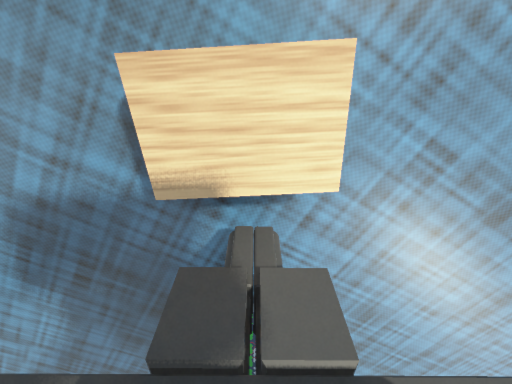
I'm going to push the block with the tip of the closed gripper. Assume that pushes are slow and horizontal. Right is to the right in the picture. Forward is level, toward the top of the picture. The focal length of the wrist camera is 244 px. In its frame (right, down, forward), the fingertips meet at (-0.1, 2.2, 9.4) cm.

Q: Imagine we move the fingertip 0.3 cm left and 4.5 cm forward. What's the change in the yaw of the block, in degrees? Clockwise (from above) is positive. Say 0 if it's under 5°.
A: 0
